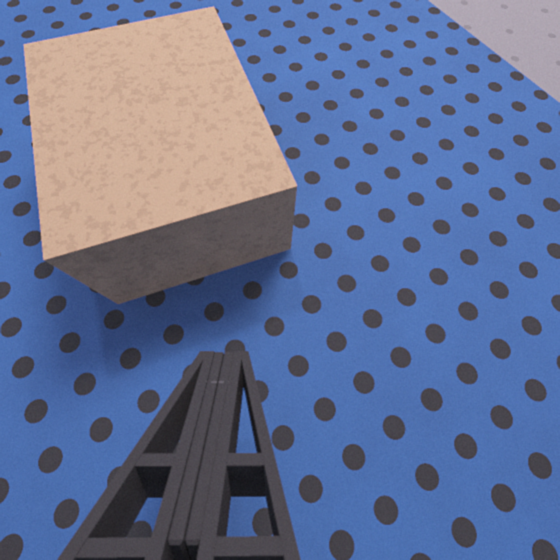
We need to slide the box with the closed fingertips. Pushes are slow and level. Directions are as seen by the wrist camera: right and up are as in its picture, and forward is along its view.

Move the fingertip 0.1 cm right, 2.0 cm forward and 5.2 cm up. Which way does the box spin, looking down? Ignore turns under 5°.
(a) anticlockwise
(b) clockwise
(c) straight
a
